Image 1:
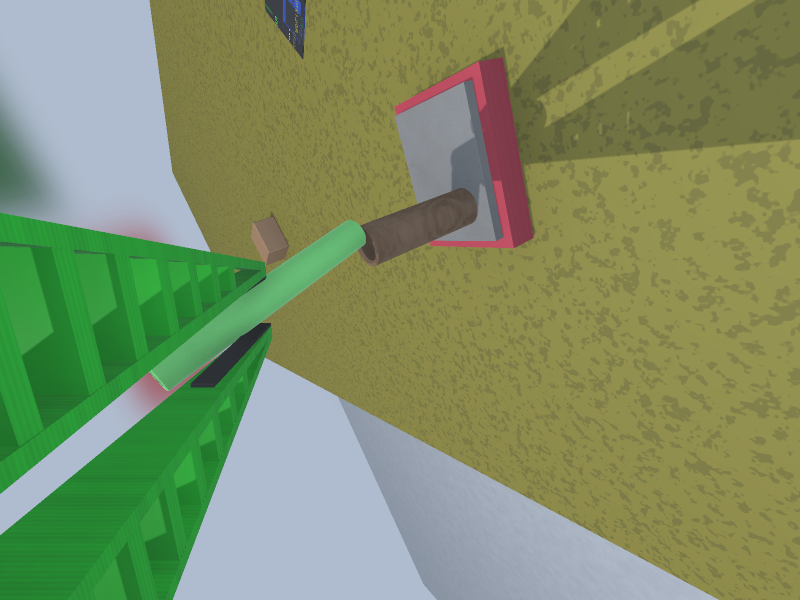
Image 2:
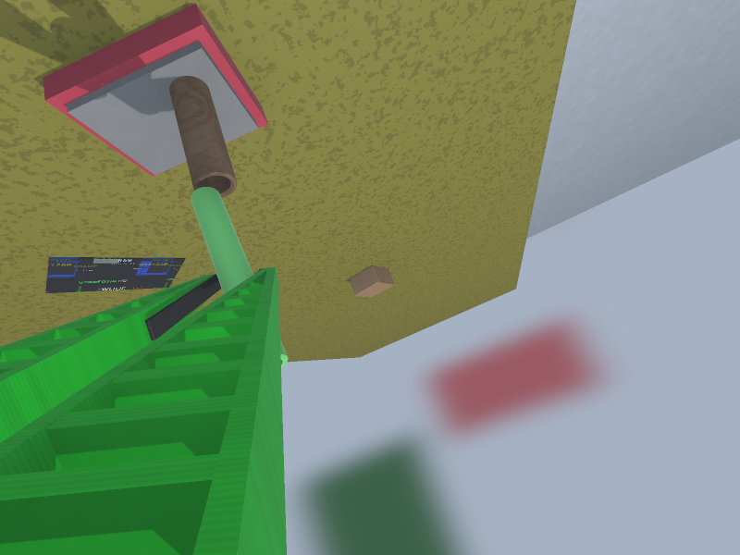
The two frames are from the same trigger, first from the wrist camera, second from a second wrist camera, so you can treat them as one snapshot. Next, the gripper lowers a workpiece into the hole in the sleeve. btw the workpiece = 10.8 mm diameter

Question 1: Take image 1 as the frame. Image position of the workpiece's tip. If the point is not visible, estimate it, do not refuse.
[355, 233]
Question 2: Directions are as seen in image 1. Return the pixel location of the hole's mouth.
[365, 246]
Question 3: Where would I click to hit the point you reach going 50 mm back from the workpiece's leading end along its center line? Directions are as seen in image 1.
[241, 313]
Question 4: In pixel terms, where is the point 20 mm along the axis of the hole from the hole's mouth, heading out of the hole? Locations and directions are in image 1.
[317, 266]
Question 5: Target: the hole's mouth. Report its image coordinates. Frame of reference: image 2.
[216, 186]
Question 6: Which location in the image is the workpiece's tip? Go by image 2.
[206, 198]
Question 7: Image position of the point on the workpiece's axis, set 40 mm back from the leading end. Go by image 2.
[234, 272]
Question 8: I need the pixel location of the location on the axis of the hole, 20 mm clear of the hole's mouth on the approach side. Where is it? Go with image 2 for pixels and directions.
[227, 230]
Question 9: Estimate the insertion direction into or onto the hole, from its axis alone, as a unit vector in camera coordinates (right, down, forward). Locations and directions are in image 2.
[-0.35, -0.88, 0.31]
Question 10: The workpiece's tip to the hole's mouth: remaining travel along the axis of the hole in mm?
1.6 mm
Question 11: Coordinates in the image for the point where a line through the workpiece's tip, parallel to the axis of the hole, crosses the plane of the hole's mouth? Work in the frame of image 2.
[205, 194]
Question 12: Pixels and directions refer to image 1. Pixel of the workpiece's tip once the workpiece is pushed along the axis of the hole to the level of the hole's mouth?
[358, 231]
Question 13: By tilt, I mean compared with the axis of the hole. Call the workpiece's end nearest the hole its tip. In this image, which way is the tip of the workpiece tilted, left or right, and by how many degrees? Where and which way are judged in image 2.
Left, 4 degrees
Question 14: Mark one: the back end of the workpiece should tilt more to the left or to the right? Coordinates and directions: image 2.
left
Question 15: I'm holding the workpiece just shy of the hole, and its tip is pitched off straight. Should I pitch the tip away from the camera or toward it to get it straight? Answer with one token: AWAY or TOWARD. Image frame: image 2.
TOWARD
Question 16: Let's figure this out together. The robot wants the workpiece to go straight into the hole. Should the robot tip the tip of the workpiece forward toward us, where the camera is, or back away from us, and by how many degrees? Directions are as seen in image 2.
Forward toward us, 15 degrees.
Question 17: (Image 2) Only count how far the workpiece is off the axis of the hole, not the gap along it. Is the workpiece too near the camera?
No
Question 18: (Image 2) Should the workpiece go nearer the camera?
Yes
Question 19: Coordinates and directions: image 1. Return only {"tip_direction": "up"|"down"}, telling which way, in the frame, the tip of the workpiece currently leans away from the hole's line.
{"tip_direction": "up"}
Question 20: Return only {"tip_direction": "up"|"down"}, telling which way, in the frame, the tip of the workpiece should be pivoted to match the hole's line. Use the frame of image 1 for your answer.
{"tip_direction": "down"}
